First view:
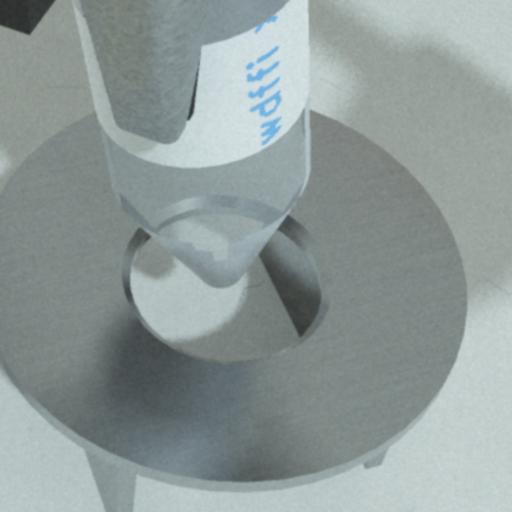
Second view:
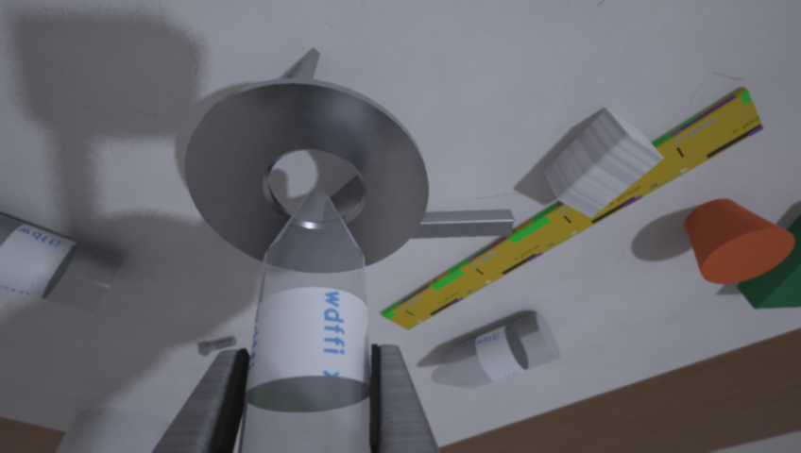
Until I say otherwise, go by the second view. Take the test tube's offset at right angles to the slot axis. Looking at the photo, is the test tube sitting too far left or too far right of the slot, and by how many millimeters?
Too far right, 1.0 mm

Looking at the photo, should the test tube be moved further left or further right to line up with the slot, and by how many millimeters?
Further left, 1.0 mm

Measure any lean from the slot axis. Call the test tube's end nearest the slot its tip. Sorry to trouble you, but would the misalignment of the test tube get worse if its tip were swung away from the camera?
No

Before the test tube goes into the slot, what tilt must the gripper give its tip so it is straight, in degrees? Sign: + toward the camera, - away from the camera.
-7°

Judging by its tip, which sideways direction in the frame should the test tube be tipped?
Right

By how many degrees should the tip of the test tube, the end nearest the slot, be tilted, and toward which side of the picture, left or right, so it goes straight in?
6° to the right
